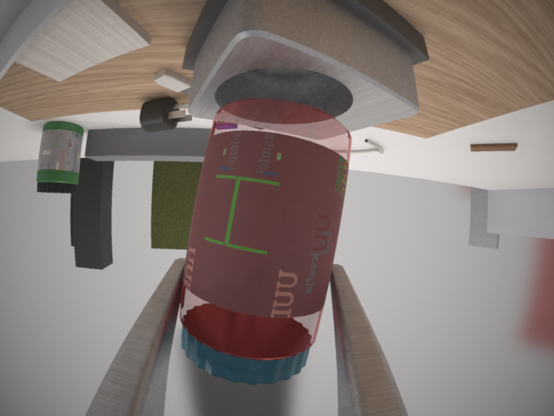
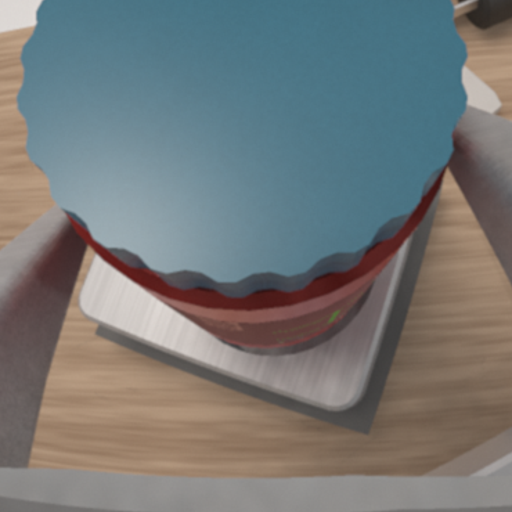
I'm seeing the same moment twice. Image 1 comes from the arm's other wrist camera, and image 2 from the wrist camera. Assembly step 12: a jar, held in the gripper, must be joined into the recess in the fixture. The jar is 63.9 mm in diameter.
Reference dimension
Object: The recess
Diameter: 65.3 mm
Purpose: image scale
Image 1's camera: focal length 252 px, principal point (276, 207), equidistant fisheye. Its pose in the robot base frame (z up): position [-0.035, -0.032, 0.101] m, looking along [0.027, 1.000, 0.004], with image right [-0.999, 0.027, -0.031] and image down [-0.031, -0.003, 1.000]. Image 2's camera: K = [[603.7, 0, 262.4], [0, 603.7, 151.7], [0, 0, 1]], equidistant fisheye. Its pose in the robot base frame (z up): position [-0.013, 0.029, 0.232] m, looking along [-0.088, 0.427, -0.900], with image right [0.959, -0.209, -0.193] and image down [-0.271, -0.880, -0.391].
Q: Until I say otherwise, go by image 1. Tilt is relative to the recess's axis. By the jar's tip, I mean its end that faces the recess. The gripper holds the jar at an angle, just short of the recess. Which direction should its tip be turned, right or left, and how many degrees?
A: Left, 8 degrees
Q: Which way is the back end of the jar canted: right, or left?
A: It's canted left.
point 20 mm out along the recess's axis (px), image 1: (282, 142)
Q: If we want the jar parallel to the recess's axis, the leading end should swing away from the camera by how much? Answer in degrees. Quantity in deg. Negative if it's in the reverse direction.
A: -3
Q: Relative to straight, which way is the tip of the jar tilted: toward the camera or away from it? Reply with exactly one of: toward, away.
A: away
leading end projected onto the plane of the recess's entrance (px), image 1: (284, 103)
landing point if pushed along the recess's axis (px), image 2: (273, 250)
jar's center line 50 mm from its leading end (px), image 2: (257, 183)
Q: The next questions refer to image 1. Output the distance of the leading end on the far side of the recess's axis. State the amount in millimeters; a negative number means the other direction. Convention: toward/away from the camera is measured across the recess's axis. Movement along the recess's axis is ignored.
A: 0.6
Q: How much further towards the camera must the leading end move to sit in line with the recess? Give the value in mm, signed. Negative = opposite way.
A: 0.6
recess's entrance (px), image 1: (283, 102)
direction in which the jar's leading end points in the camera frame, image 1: [0.18, -0.98, 0.05]
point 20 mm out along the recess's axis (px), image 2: (261, 234)
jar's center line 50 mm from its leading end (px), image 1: (263, 236)
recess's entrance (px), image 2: (274, 251)
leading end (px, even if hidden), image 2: (265, 238)
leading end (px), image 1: (283, 129)
